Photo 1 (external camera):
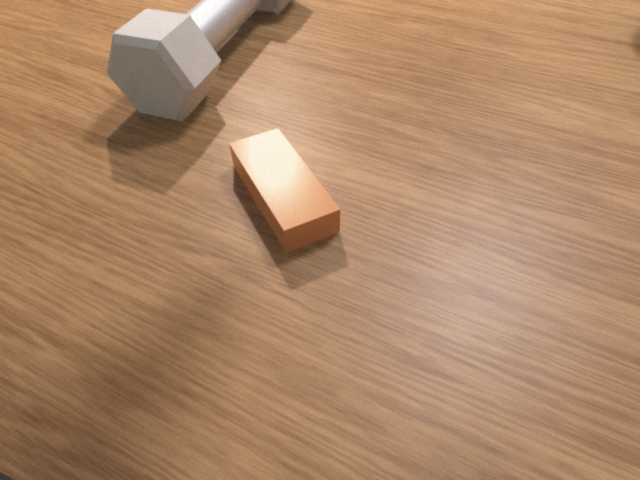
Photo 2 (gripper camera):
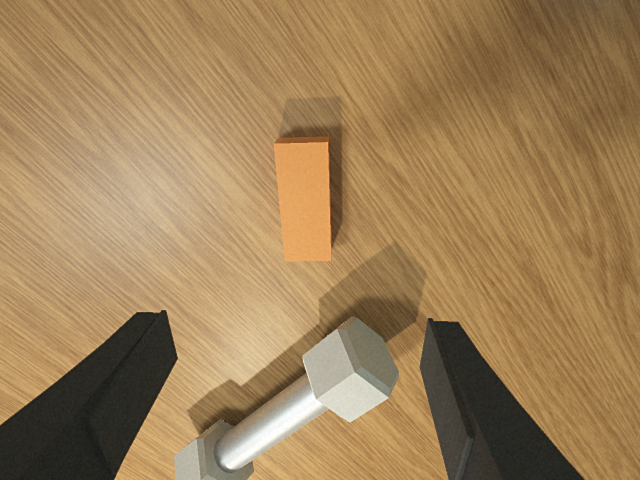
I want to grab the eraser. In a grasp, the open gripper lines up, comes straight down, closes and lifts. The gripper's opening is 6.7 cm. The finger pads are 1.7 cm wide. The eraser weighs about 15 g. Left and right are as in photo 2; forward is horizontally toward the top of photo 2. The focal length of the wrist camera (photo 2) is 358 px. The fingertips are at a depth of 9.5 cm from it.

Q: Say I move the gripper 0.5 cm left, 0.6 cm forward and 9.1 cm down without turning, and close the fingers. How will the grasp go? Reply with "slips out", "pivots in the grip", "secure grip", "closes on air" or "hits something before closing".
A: secure grip

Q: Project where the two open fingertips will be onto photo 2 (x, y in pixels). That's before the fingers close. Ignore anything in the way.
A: [237, 196] and [374, 198]

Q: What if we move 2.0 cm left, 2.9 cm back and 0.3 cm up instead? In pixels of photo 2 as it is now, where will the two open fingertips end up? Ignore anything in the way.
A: [121, 412] and [343, 421]

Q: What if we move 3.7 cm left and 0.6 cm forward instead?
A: [34, 312] and [283, 319]

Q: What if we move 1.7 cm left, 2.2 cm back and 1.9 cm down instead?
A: [160, 345] and [353, 352]

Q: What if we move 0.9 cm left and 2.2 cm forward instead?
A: [120, 264] and [397, 271]
